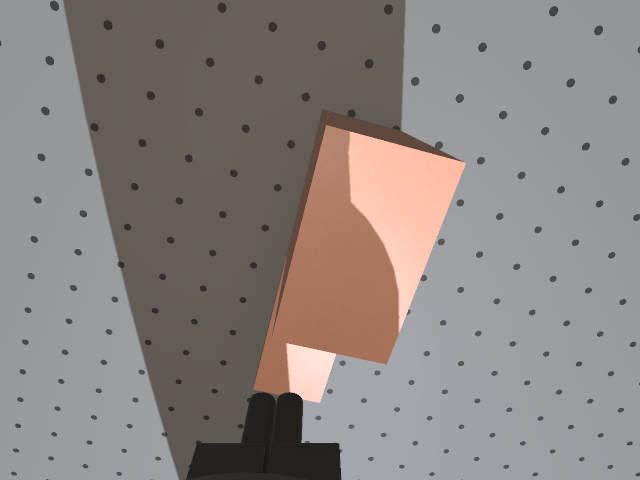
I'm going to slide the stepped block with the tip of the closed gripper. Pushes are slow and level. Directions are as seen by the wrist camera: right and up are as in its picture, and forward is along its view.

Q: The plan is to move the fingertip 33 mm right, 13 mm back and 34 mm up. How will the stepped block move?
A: It slides, and turns counterclockwise by about 15° (seen from above).

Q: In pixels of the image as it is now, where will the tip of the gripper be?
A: (380, 306)

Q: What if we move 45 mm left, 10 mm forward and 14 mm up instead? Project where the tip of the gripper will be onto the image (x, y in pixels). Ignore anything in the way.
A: (156, 349)
